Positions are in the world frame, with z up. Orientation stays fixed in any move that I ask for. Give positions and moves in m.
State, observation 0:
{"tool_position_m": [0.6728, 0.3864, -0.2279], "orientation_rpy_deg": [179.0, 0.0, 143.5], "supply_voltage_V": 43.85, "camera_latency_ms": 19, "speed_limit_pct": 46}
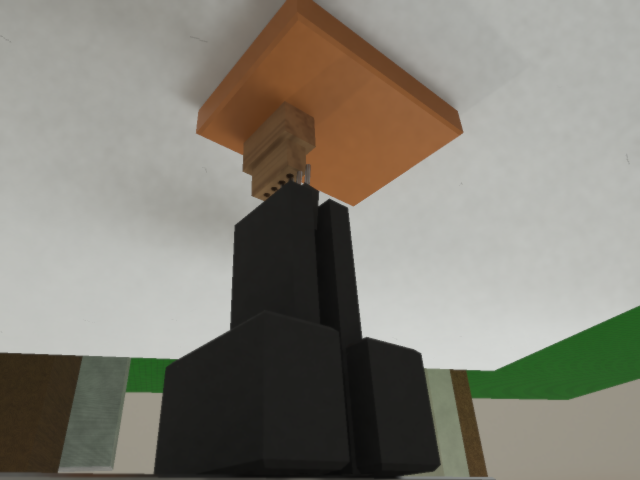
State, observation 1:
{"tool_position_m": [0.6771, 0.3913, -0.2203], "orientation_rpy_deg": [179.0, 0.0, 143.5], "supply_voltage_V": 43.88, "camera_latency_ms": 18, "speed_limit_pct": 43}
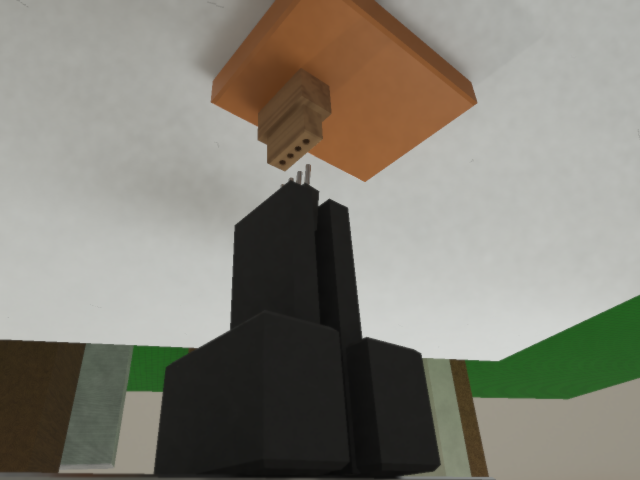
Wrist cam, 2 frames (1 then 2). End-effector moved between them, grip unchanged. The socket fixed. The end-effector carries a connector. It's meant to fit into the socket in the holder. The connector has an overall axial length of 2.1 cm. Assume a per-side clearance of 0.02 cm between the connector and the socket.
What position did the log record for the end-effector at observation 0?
[0.6728, 0.3864, -0.2279]
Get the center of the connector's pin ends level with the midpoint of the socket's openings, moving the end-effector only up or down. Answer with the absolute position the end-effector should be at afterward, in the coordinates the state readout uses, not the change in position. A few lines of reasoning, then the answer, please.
Now at [0.6771, 0.3913, -0.2203]
Move by [0.0000, 0.0000, -0.0079]
x: 0.6771 + 0.0000 = 0.6771
y: 0.3913 + 0.0000 = 0.3913
z: -0.2203 - 0.0079 = -0.2282
Answer: [0.6771, 0.3913, -0.2282]
